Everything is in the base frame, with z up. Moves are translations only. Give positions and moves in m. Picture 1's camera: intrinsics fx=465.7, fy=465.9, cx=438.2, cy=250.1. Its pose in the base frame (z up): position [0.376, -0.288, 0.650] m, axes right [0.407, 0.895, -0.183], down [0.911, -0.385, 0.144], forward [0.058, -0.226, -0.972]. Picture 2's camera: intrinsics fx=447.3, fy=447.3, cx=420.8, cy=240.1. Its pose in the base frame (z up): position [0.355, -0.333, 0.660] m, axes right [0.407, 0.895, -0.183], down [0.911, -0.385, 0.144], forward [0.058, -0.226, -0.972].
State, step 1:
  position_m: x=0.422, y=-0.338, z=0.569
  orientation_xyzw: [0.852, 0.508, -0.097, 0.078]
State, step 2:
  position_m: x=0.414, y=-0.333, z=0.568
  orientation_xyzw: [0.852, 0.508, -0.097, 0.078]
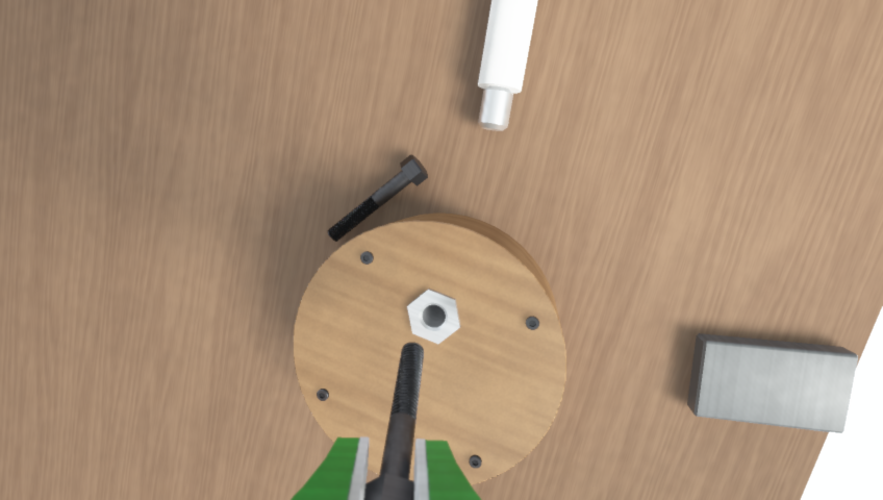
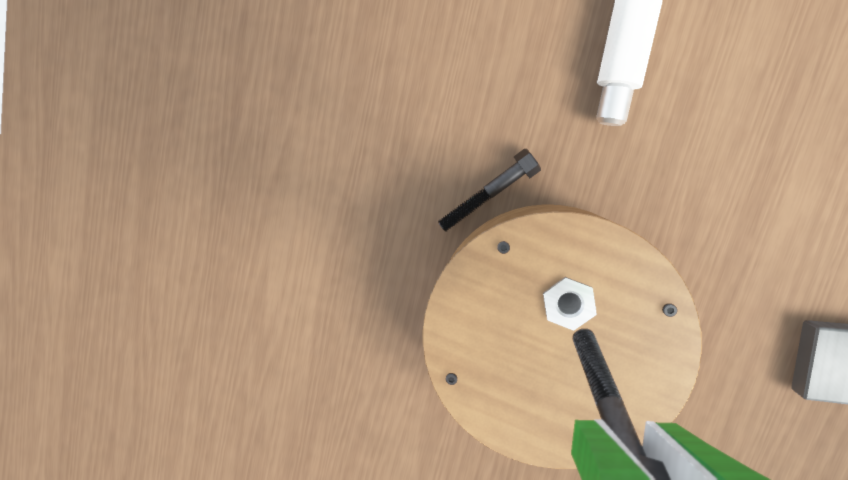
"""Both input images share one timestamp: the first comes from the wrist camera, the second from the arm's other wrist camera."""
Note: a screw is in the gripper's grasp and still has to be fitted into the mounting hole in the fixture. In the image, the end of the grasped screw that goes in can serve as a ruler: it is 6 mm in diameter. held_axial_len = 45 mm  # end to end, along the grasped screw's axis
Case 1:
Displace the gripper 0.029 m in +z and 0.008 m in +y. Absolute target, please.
x=0.414, y=-0.325, z=0.597
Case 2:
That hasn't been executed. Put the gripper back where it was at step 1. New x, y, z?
x=0.422, y=-0.338, z=0.569
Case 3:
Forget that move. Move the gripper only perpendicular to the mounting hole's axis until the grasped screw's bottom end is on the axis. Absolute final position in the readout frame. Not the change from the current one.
x=0.413, y=-0.332, z=0.568
